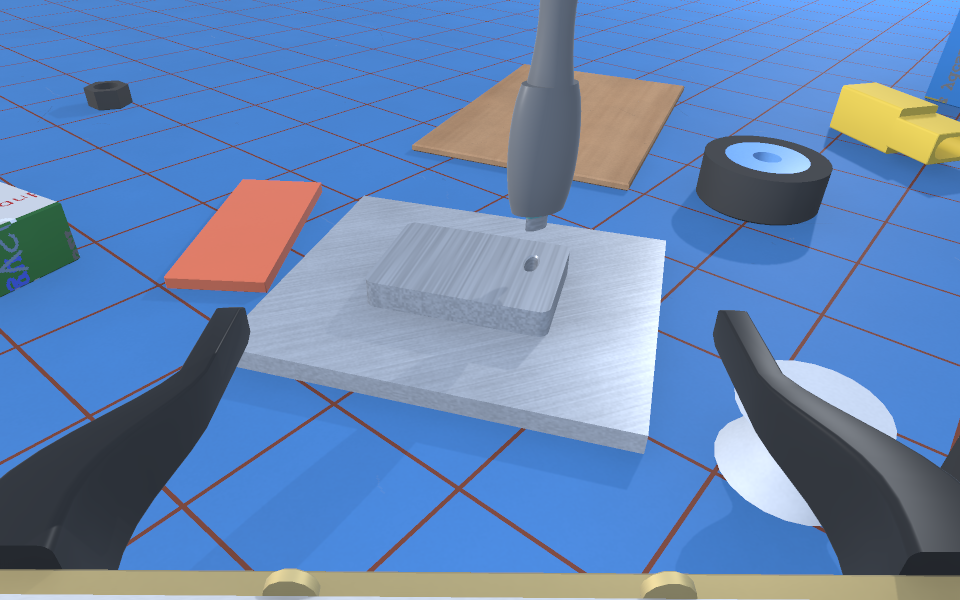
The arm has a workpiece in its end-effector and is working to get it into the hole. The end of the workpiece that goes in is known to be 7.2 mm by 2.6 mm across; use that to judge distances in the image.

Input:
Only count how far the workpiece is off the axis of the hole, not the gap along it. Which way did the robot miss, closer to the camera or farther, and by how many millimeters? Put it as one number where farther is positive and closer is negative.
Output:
+2 mm

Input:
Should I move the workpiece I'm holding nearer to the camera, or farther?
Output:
I should move it nearer.

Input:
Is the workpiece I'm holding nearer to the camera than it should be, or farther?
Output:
It's farther than it should be.

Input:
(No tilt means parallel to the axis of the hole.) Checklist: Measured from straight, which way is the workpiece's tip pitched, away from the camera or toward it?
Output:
The tip is pitched 4° toward the camera.

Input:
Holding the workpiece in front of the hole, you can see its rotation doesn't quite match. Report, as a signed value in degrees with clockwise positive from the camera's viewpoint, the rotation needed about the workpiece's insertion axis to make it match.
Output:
-37 degrees

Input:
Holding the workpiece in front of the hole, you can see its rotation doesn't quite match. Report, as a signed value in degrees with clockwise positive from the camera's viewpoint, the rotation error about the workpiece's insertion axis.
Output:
+37 degrees

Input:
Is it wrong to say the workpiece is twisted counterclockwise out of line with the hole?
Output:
Yes
